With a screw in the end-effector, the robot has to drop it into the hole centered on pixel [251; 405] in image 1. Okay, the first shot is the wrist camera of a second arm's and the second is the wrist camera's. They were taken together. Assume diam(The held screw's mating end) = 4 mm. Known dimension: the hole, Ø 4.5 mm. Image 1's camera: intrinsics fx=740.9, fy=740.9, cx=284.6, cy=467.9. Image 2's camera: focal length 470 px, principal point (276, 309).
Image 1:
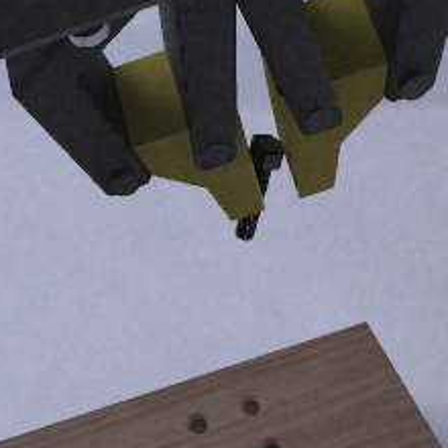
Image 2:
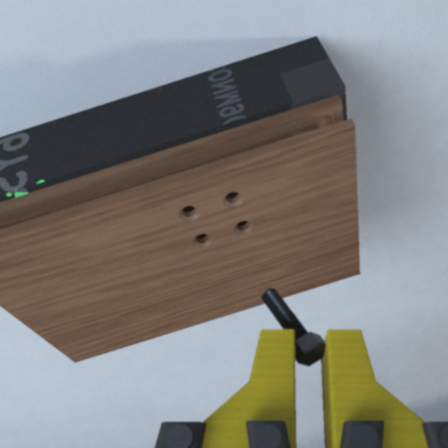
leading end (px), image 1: (243, 235)
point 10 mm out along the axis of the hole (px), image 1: (252, 383)
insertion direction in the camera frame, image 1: [-0.06, 0.46, 0.89]
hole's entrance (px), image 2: (233, 199)
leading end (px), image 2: (268, 294)
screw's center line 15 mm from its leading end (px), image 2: (302, 339)
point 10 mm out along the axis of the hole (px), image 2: (240, 223)
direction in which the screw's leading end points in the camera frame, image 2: [-0.48, -0.65, 0.59]
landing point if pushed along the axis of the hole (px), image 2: (230, 166)
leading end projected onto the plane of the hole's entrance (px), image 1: (241, 364)

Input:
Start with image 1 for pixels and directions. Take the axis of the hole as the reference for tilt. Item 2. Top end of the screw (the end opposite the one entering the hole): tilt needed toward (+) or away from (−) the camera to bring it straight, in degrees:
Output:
11.9°

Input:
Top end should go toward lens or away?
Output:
toward

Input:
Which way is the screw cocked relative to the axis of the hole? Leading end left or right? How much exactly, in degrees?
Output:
left, 11.9°

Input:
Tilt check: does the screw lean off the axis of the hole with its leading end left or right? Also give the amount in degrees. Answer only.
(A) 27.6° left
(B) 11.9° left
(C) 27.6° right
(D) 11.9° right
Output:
B

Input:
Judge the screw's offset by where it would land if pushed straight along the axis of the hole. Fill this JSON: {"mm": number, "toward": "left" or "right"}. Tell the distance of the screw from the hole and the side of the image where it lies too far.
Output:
{"mm": 2.8, "toward": "left"}

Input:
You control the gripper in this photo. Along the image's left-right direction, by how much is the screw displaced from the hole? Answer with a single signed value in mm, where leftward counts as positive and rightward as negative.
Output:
+2.8 mm

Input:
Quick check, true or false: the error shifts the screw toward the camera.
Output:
False

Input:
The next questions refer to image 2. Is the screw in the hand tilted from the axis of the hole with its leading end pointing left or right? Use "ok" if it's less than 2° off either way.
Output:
left

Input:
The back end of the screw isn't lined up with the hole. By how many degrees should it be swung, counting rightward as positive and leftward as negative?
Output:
-15.5°
